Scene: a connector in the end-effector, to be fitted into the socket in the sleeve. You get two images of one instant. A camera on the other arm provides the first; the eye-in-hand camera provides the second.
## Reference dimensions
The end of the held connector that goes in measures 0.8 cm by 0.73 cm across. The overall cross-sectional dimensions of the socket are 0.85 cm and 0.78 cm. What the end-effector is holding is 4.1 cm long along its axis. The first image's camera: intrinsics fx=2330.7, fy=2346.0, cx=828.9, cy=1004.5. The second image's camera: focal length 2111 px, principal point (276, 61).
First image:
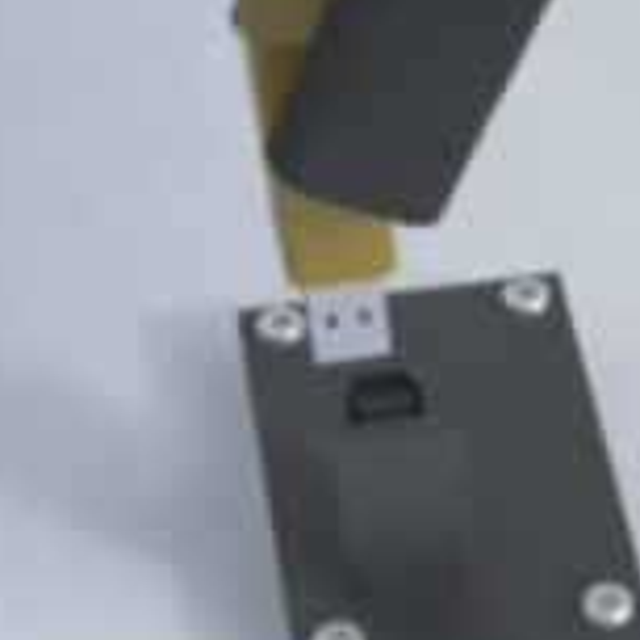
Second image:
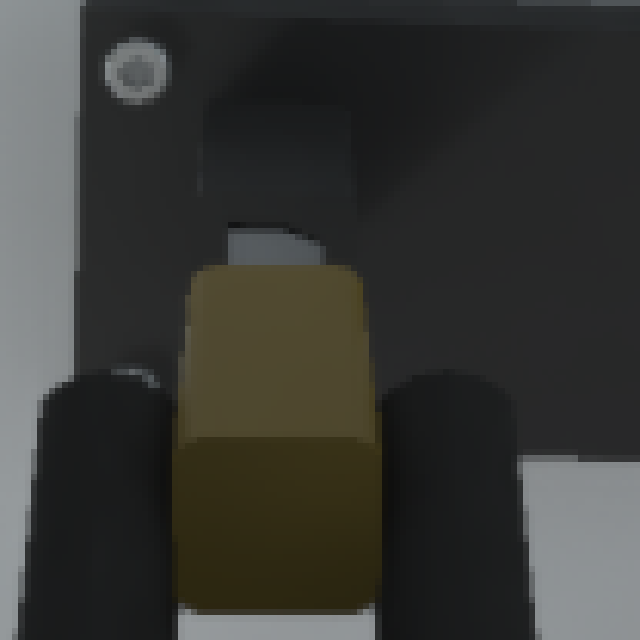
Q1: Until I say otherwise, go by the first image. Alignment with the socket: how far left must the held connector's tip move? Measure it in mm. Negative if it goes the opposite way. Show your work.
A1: Leading end at (348, 337), socket at (383, 396)
Gap along the axis ≈ 8.9 mm
Pushed straight in, it lands at (357, 399)
Its miss has a component of 26.0 px left
Scale that way ≈ 8.93 px/mm
Offset = 26.0 / 8.93 = 2.9 mm
Answer: -2.9
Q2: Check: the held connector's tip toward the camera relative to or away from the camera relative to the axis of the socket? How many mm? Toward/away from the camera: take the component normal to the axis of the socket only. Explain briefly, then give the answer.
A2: The first image: leading end at (348, 337), socket at (383, 396)
The second image: leading end at (276, 279), socket at (273, 273)
Let g be the gap along the axis, d the offset away from the first image's camera, and s the offset to the right in the first image
s ≈ -2.9 mm
In the first image it looks 6.5 mm out along the axis: 0.74 g + 0.67 d = 6.5
In the second image it looks 0.2 mm across the axis (right is positive): 1.0 d - 0.09 s = 0.2
Solving: g = 8.8 mm, d = -0.1 mm
Answer: 0.1 mm toward
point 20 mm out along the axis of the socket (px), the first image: (364, 252)
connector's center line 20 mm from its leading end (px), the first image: (326, 184)
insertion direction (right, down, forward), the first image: [-0.06, 0.54, 0.84]
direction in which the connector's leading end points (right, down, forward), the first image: [-0.06, 0.54, 0.84]
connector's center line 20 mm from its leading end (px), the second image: (276, 384)
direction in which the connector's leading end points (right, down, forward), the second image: [0.00, -0.26, 0.97]
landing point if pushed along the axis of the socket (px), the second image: (275, 239)
